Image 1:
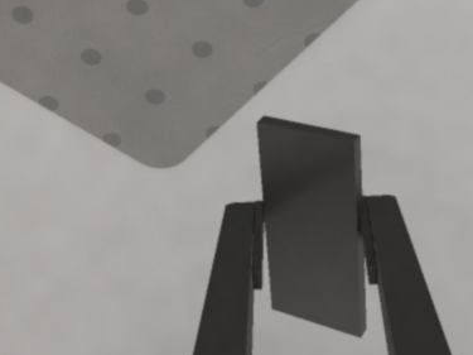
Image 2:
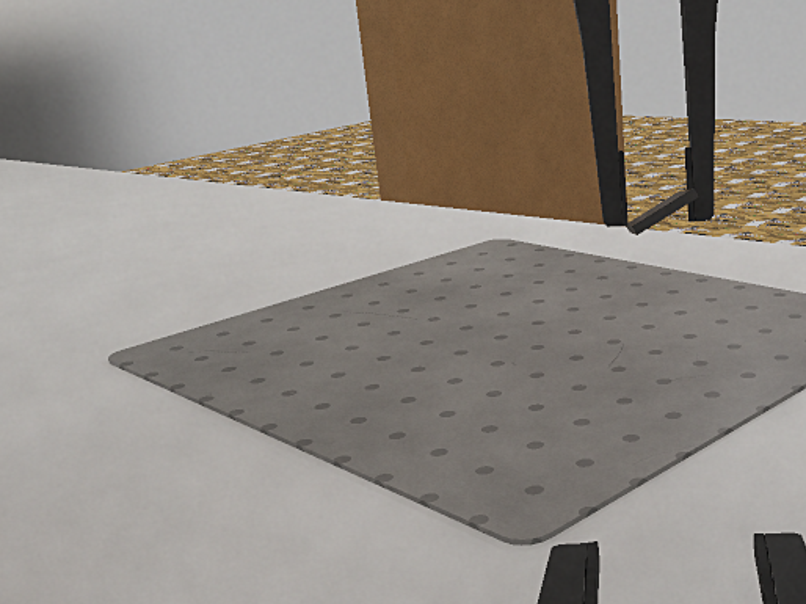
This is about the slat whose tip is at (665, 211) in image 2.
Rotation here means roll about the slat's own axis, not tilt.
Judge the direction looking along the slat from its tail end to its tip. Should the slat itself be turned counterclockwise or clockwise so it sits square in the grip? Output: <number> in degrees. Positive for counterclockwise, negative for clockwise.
28
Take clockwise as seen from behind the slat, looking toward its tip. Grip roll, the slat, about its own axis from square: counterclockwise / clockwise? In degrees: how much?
28° clockwise
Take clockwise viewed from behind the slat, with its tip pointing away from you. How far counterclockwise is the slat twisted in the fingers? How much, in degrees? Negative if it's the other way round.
-28
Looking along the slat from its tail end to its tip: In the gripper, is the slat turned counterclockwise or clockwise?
clockwise
